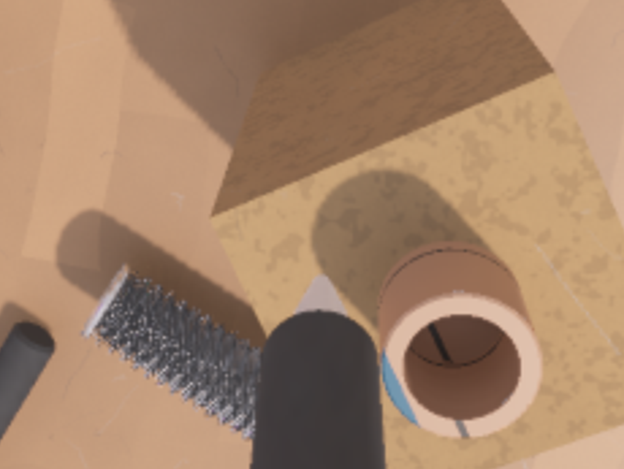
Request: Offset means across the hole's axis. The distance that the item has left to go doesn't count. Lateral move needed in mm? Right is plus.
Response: 15.3 mm
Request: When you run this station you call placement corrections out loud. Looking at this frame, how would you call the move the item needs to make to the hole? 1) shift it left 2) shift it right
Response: 2
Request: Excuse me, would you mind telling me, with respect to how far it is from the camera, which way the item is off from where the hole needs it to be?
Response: Too near the camera
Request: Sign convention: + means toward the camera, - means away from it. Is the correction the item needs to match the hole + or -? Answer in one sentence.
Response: The correction is -.
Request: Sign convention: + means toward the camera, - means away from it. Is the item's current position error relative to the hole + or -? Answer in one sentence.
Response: The error is +.
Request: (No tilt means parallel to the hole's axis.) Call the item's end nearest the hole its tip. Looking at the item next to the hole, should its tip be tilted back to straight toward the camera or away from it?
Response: Its tip should be tilted back away from the camera.
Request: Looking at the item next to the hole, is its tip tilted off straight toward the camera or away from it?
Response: Its tip is tilted off toward the camera.
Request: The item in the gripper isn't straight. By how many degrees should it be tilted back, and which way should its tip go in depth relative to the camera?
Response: 4°, tip away from the camera
